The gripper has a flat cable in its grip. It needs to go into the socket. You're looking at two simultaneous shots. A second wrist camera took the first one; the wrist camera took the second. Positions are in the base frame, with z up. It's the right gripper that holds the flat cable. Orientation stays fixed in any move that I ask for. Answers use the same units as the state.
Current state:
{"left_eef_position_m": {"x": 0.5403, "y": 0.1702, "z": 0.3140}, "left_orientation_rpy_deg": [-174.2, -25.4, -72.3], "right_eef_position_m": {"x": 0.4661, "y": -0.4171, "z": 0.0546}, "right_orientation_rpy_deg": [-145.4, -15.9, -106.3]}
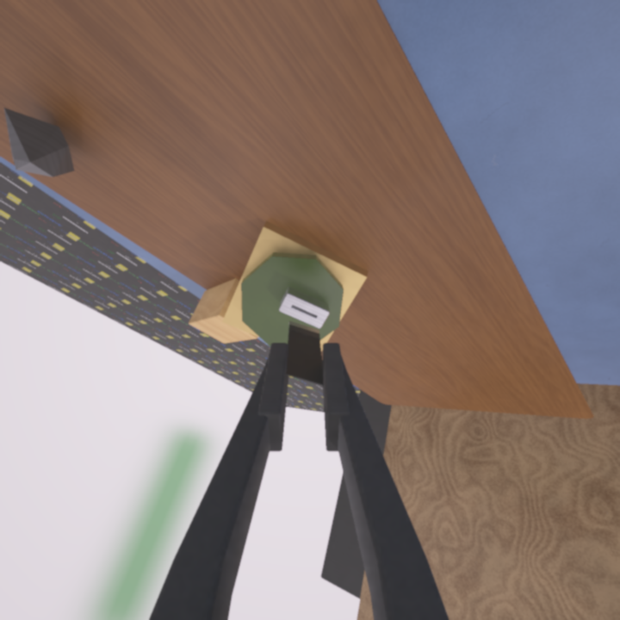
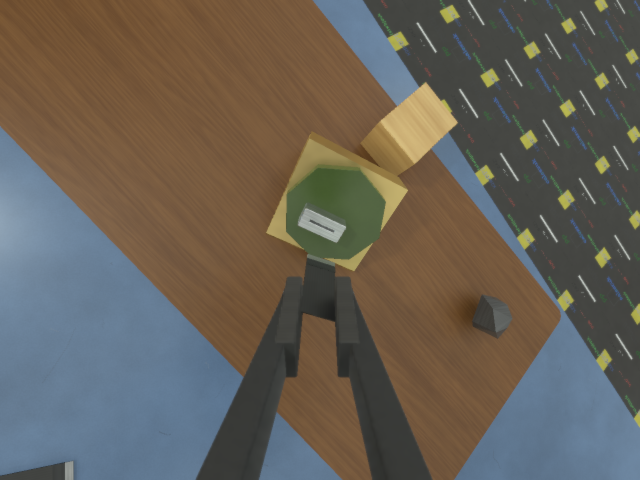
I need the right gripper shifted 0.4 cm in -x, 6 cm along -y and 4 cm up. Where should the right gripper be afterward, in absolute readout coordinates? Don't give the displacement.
{"x": 0.4621, "y": -0.4771, "z": 0.0946}
